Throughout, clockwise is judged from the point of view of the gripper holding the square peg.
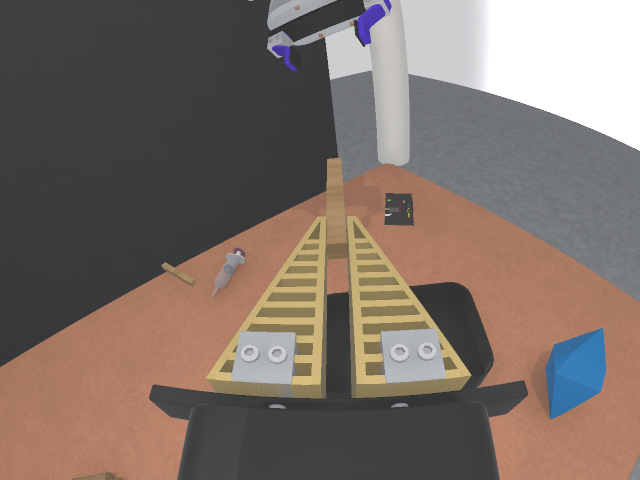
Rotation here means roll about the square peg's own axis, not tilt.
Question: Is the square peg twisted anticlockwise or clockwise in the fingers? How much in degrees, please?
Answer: Anticlockwise, 4°
